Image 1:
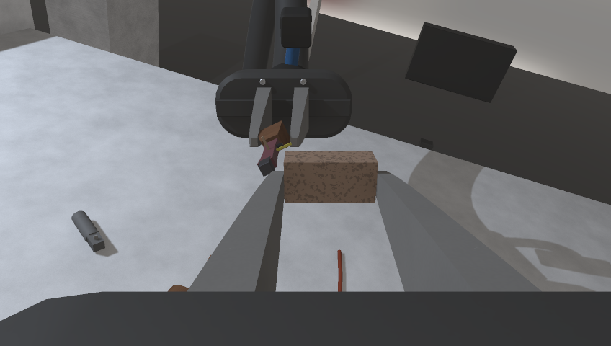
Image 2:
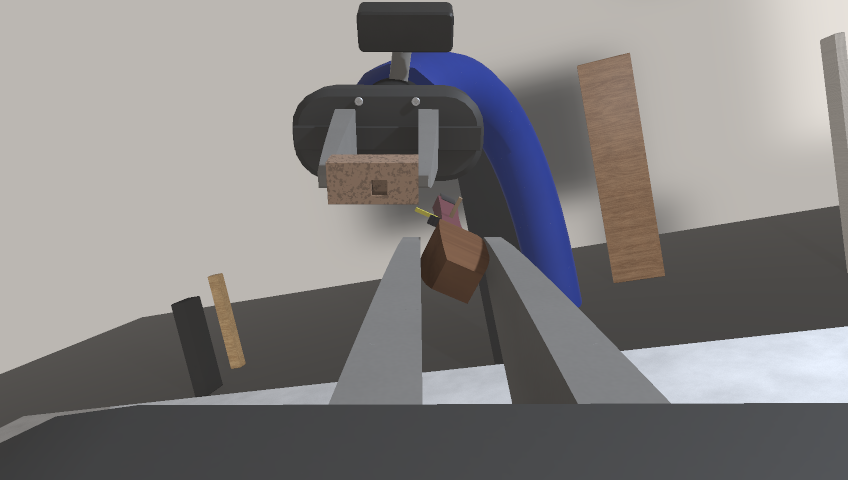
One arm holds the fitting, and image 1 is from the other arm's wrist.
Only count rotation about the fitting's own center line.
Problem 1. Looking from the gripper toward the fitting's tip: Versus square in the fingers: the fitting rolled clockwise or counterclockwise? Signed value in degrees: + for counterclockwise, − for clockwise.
-25

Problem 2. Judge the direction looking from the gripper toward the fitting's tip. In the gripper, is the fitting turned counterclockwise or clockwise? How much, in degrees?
clockwise, 25°

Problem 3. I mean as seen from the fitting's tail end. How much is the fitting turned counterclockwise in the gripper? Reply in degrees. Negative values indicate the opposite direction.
-25

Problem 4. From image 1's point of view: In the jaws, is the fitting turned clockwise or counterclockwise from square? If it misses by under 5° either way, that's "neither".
counterclockwise
